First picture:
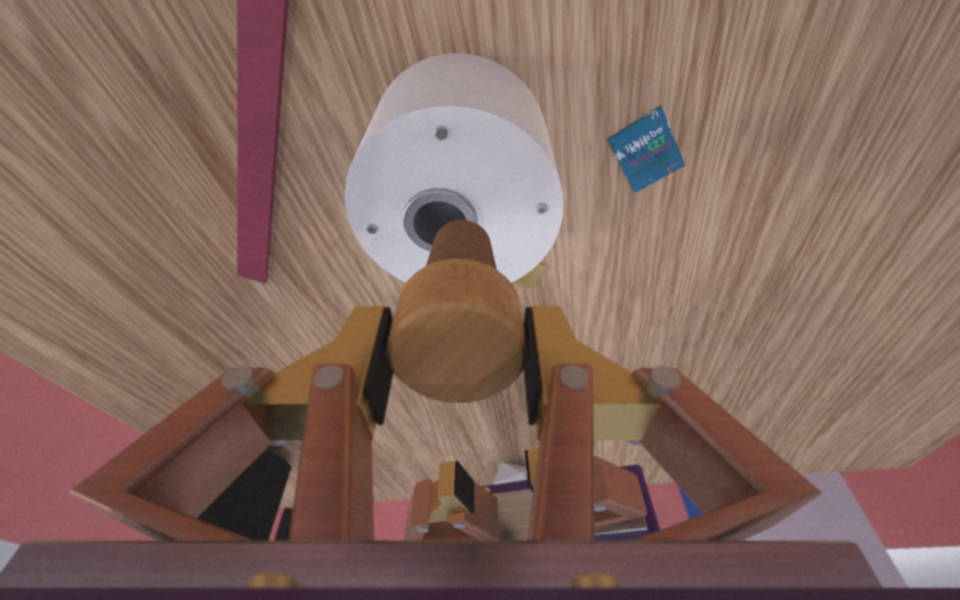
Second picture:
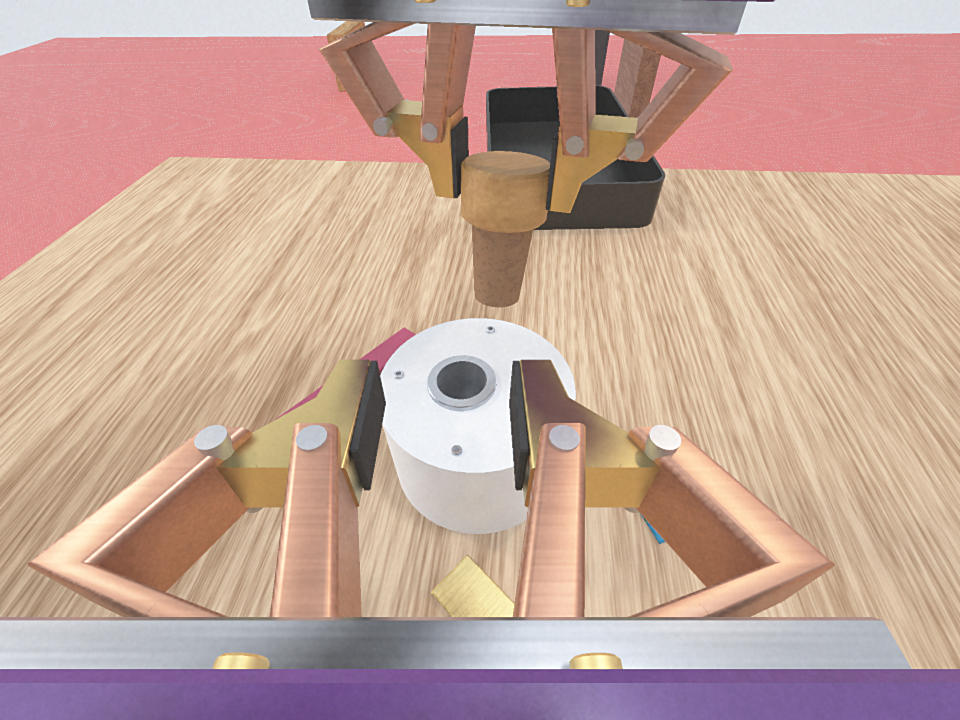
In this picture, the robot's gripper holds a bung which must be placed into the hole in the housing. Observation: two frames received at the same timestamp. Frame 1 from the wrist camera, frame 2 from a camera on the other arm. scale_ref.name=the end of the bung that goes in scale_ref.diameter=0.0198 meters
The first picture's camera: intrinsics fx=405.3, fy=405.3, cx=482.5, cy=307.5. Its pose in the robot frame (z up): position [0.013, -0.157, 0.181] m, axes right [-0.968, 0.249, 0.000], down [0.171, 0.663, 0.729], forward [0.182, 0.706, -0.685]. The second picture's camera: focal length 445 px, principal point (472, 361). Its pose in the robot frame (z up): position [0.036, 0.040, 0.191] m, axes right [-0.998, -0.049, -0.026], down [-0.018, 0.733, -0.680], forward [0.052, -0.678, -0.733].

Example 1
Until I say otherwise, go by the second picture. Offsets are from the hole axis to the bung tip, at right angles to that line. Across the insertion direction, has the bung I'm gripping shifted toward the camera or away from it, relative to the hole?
It has shifted away from the camera.

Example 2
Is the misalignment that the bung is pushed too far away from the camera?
Yes

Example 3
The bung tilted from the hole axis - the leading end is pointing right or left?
Left

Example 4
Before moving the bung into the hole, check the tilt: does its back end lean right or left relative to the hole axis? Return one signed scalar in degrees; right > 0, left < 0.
+4

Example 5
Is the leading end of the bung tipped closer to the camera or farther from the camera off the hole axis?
Closer
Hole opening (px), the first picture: (440, 225)
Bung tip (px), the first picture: (462, 246)
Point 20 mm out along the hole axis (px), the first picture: (436, 260)
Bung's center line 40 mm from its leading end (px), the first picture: (458, 340)
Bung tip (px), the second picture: (496, 295)
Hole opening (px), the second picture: (461, 379)
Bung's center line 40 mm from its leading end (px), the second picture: (506, 182)
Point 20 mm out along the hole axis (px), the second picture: (459, 344)
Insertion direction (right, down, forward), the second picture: [0.03, 0.68, 0.73]
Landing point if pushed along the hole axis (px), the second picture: (495, 356)
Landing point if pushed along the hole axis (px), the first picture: (465, 186)
